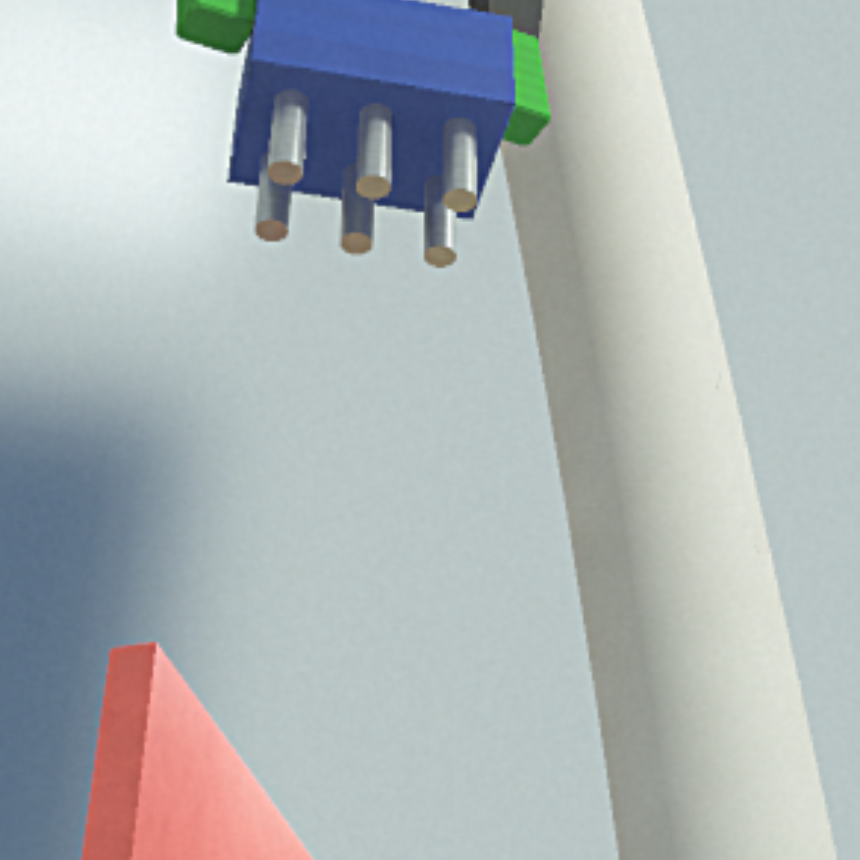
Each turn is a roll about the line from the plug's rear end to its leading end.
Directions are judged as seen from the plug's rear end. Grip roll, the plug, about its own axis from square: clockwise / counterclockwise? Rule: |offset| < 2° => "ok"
Clockwise
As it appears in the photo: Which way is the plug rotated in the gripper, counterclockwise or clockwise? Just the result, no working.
Counterclockwise
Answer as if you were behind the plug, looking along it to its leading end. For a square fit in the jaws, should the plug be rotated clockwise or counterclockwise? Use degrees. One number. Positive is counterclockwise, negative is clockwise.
16
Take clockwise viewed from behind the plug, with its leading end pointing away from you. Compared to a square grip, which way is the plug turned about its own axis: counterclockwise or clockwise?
Clockwise
